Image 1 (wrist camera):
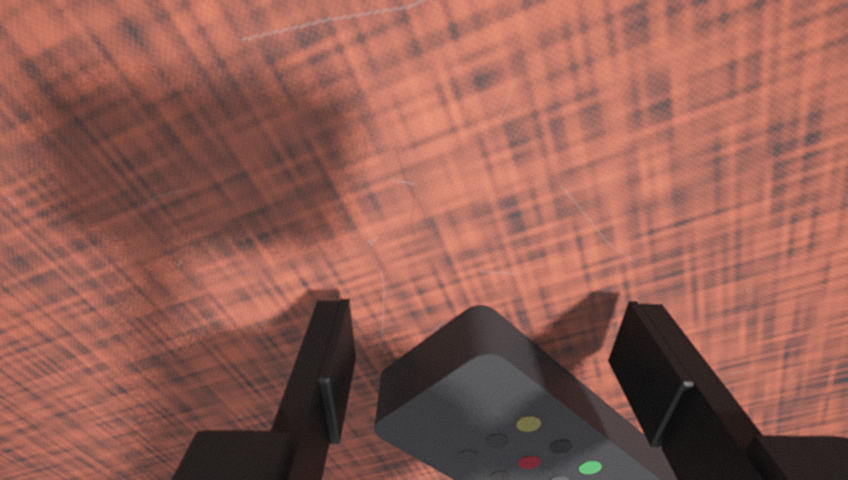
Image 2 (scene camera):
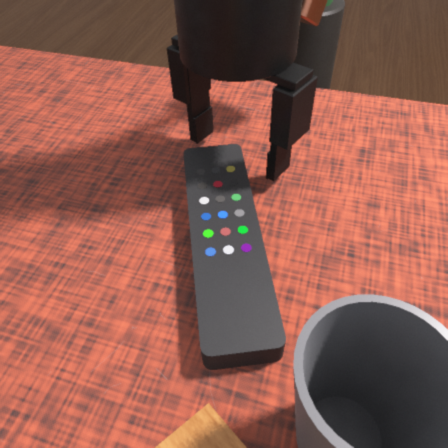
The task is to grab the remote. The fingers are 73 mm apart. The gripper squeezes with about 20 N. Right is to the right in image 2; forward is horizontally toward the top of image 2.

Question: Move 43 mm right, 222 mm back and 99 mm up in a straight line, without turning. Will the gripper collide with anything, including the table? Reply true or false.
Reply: true
